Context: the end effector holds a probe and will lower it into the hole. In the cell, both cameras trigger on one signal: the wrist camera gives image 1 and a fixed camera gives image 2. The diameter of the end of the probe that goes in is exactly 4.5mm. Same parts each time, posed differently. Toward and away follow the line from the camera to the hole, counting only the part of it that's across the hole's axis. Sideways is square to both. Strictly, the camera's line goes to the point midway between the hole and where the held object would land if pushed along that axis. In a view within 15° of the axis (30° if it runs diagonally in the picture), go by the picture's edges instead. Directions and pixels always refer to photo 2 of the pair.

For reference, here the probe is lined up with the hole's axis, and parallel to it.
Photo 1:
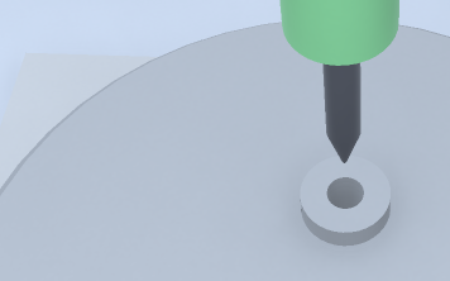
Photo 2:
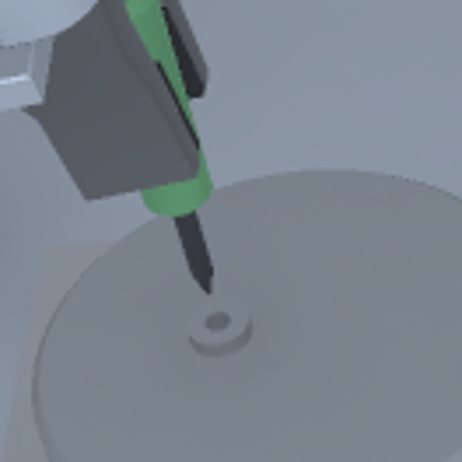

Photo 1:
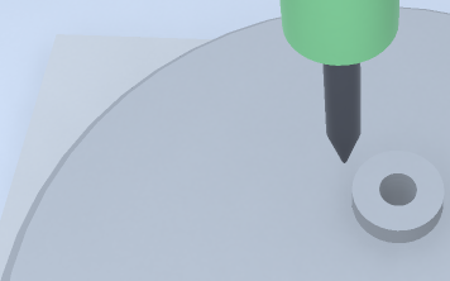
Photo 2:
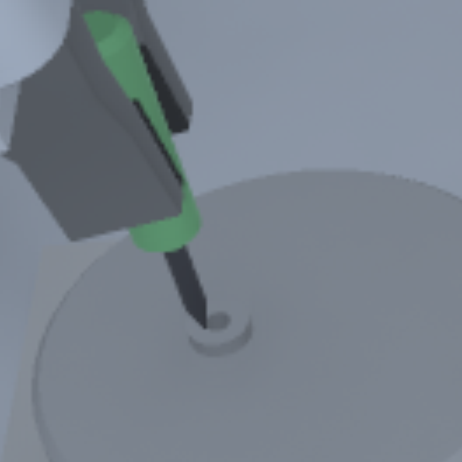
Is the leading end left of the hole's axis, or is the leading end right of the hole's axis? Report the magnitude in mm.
2.7 mm left

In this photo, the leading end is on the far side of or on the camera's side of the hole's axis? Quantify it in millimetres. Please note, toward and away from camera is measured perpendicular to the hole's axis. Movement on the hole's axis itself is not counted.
6.9 mm to the camera's side

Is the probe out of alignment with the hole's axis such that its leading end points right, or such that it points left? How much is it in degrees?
2.6° right

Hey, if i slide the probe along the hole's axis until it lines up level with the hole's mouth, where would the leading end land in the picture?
(211, 348)

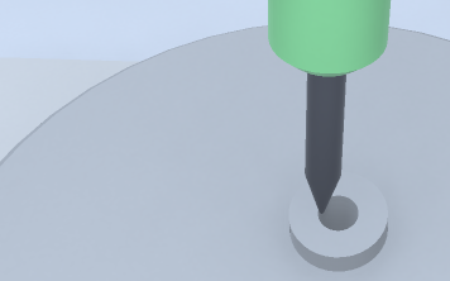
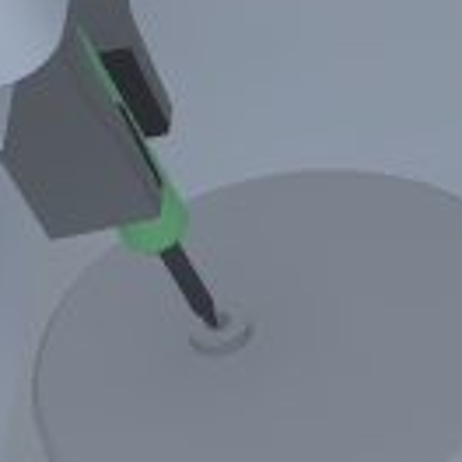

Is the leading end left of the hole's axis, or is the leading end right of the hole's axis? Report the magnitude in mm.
0.6 mm left

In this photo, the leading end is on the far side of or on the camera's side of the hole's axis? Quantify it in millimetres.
2.0 mm to the camera's side

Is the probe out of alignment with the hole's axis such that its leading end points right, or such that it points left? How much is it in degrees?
10.7° right

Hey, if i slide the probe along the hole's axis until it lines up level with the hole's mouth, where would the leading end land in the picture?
(216, 329)

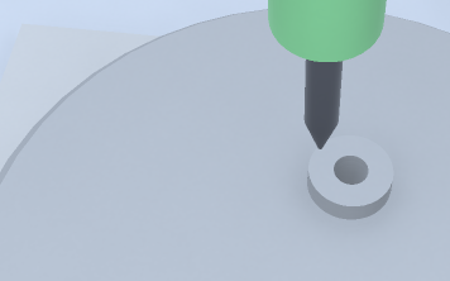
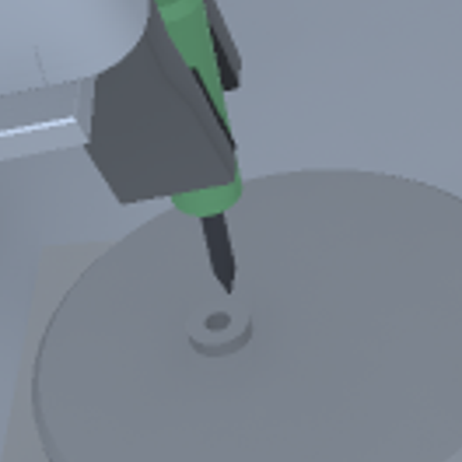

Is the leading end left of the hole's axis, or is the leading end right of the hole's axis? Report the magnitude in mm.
3.9 mm right

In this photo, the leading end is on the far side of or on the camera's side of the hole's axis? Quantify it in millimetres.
6.3 mm to the camera's side

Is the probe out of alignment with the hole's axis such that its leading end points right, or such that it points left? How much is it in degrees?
2.6° left

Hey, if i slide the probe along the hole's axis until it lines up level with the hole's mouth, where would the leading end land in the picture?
(242, 337)
